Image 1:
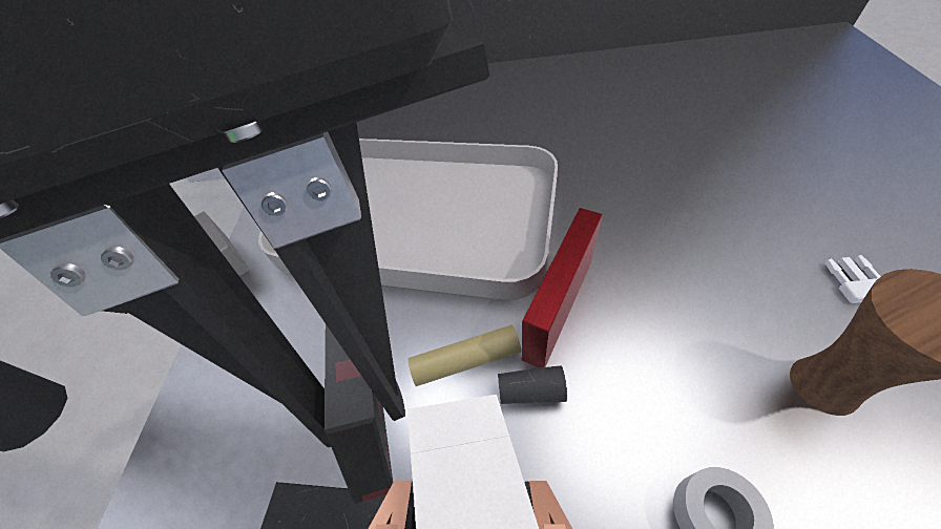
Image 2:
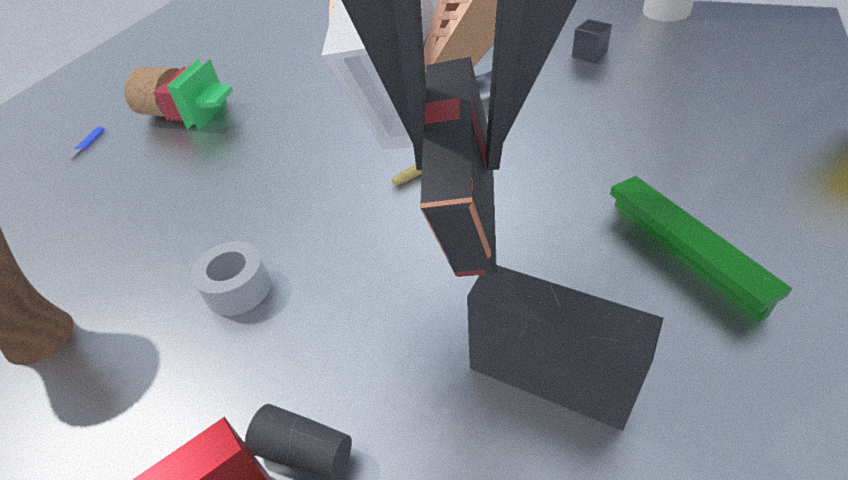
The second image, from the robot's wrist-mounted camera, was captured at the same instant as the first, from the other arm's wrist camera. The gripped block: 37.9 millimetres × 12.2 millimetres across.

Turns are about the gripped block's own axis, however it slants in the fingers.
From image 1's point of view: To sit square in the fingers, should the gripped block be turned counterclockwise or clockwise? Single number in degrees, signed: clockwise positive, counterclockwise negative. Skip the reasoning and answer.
-12
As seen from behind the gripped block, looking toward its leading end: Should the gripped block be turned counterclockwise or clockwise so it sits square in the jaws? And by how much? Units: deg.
12° clockwise
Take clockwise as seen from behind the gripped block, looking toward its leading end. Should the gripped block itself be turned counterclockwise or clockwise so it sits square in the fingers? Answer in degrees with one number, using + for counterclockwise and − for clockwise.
-12
